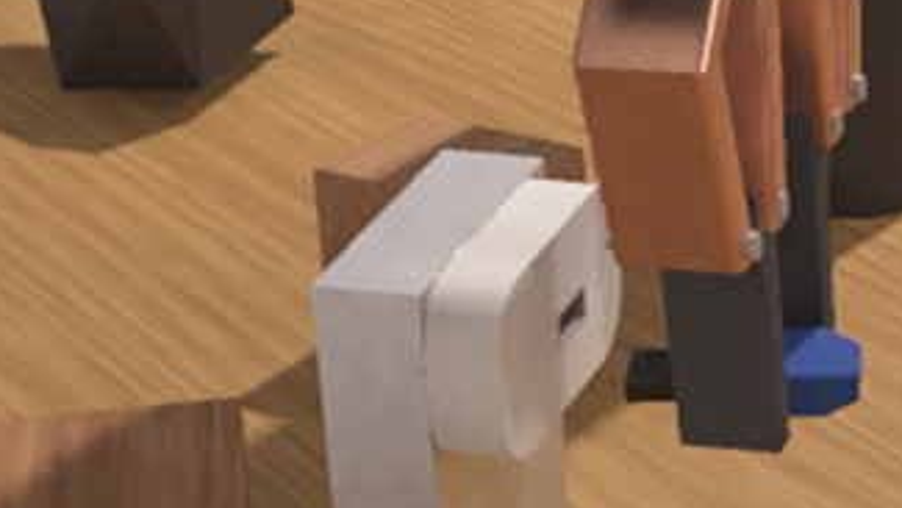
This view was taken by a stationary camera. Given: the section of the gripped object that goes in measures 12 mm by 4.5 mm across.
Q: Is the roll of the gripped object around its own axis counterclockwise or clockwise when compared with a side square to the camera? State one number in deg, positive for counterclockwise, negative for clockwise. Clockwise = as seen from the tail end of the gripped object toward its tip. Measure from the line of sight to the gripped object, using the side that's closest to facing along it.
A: +28
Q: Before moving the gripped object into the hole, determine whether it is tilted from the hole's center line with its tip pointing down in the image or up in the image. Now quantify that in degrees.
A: Down, 7°
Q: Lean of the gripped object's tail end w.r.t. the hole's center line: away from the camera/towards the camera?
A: Away
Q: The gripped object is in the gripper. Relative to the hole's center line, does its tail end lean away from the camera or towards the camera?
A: Away
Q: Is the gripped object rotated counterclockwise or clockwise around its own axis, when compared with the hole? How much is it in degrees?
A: Counterclockwise, 3°
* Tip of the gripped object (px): (628, 375)
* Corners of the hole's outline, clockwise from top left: (583, 288), (585, 315), (560, 345), (558, 318)
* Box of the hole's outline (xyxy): [558, 288, 585, 345]
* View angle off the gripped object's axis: 84°
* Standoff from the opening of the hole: 11.6 mm
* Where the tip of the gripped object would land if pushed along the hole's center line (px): (564, 369)
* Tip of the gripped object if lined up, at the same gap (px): (635, 322)
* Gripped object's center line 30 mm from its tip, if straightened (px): (796, 392)
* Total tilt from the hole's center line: 13°
